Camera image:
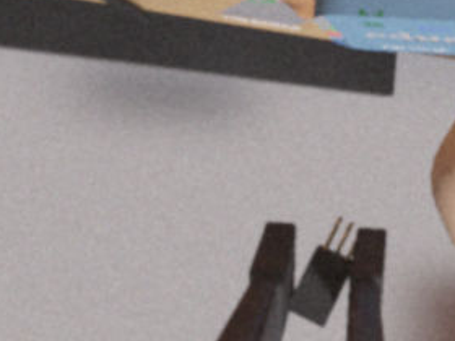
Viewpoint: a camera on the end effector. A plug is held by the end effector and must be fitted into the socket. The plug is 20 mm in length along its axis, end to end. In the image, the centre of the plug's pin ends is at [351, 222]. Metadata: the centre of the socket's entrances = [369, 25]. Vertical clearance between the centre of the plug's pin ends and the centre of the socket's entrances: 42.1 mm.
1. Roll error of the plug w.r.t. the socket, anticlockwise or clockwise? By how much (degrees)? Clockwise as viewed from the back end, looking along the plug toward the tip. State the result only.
6.2° clockwise
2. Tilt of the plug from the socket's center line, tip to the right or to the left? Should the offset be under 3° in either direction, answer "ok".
right
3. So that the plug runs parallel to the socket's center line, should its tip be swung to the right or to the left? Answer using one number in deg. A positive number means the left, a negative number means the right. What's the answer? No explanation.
21.6
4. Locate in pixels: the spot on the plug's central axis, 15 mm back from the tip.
[318, 290]
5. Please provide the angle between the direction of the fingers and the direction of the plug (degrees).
63.3
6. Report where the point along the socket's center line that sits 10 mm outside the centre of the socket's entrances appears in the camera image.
[365, 70]
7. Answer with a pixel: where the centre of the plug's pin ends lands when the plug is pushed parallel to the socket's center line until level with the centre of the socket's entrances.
[369, 25]
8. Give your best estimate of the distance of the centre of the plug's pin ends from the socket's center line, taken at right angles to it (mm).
1
